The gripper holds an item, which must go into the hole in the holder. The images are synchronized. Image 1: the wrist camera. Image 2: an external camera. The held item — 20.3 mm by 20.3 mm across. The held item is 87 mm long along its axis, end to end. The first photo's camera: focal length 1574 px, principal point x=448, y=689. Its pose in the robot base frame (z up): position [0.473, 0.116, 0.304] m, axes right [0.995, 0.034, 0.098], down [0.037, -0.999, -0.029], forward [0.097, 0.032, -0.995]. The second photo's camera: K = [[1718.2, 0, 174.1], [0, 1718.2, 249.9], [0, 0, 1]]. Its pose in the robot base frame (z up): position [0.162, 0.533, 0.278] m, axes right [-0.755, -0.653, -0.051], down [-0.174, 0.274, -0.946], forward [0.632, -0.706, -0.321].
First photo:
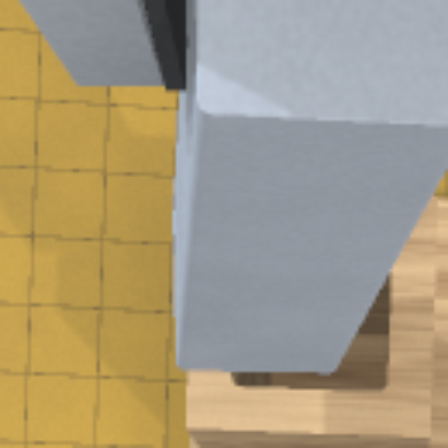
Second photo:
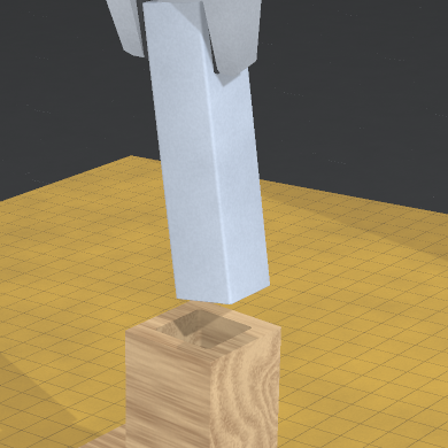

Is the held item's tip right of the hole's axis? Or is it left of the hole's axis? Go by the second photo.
right
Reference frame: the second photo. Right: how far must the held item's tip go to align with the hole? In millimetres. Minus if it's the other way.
-6
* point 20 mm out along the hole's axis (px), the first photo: x=301, y=267
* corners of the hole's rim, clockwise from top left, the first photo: x=237, y=231, x=393, y=237, x=387, y=392, x=231, y=386
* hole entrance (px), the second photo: x=203, y=328
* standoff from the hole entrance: 13 mm
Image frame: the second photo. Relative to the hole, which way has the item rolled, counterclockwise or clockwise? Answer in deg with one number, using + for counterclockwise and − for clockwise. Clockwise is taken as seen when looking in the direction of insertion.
+3
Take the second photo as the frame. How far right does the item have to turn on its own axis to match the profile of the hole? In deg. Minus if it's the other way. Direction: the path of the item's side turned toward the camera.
-3
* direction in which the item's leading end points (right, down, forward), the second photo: [0.11, 0.96, 0.25]
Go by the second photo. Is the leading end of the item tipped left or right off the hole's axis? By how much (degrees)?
right, 7°
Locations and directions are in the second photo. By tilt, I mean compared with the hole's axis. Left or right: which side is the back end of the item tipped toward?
Left
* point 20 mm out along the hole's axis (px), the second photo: x=204, y=266
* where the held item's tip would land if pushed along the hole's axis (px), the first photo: x=265, y=320
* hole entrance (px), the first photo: x=312, y=312
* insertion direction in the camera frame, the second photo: [-0.01, 0.93, 0.37]
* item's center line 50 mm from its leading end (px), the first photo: x=291, y=155
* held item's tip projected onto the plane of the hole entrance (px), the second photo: x=222, y=333
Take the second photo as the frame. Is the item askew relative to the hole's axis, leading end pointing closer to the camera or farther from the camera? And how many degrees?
closer, 7°
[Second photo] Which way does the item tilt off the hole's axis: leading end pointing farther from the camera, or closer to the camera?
closer
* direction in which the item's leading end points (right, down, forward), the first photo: [-0.19, 0.01, 0.98]
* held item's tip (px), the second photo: x=223, y=291
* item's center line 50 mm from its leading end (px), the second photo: x=205, y=124
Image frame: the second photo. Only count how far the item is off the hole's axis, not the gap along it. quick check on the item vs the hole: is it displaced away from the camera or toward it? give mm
toward the camera, 3 mm
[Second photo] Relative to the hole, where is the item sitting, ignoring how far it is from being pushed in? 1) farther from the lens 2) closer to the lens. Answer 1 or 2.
2
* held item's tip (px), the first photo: x=255, y=292
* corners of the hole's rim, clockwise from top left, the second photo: x=153, y=329, x=199, y=308, x=253, y=327, x=208, y=349
